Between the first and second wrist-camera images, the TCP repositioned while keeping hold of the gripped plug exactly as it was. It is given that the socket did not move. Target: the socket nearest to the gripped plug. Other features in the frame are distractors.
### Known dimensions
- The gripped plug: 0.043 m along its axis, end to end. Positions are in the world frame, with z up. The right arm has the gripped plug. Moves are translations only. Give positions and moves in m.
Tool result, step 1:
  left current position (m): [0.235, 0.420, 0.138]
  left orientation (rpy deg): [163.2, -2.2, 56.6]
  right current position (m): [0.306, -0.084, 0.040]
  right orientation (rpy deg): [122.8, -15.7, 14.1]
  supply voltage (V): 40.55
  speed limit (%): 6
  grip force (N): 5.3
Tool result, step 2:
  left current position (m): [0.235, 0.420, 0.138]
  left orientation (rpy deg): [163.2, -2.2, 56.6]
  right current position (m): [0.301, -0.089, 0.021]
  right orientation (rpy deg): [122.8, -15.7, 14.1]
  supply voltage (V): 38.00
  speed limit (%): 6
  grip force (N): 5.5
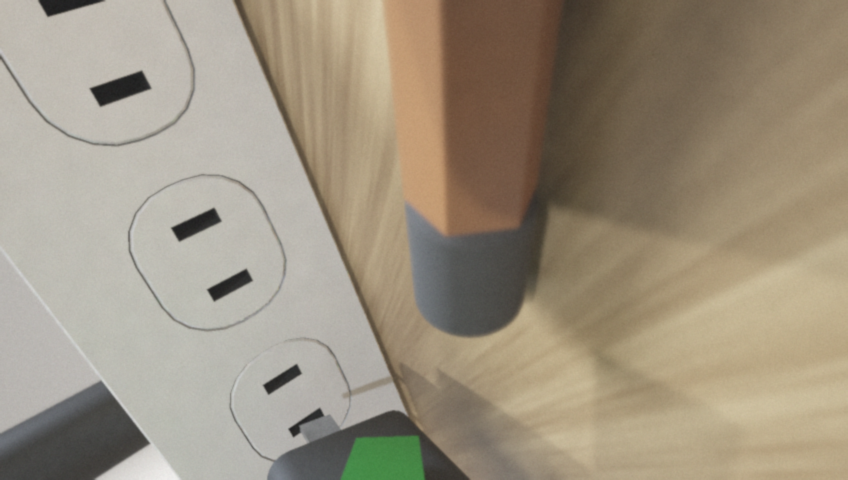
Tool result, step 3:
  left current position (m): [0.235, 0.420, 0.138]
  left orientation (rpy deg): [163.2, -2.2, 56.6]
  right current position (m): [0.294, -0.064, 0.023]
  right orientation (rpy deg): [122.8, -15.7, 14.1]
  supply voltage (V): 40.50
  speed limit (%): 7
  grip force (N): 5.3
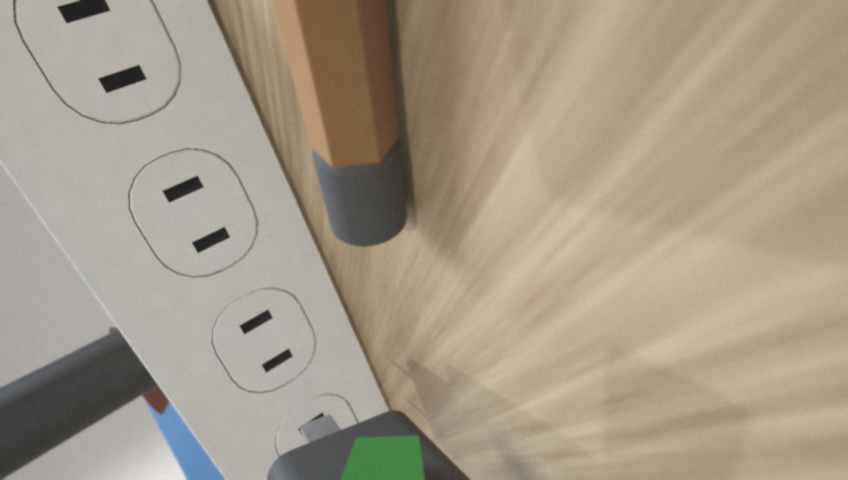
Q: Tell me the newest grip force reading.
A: 5.3 N

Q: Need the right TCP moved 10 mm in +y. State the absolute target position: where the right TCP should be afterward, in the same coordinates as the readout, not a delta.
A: [0.294, -0.054, 0.023]
